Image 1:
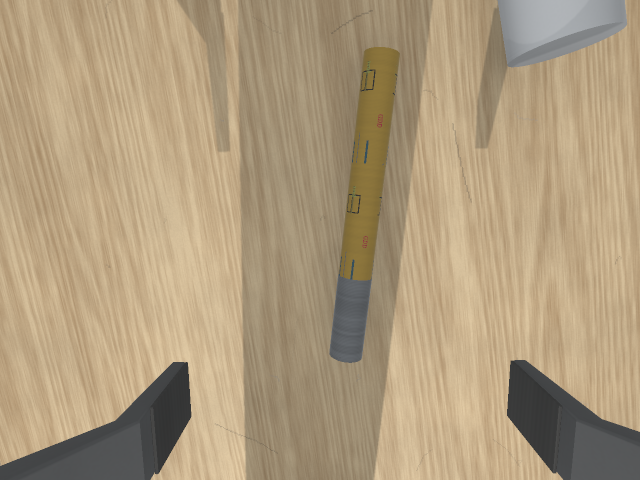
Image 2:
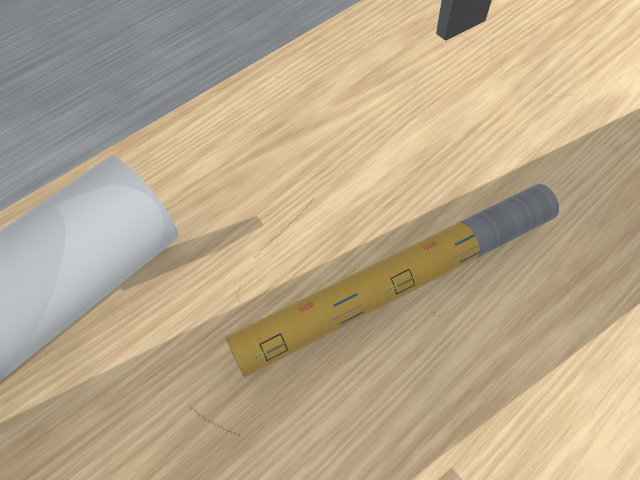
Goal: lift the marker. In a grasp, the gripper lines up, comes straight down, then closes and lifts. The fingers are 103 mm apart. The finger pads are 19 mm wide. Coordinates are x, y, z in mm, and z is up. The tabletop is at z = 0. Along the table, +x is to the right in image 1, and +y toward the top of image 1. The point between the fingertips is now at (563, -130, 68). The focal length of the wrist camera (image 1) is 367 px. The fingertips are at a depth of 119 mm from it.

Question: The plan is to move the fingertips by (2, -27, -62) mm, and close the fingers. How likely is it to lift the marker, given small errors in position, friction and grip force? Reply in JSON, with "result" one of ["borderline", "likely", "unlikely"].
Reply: {"result": "unlikely"}

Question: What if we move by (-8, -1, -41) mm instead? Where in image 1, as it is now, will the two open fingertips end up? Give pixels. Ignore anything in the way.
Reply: (204, 339) and (441, 338)
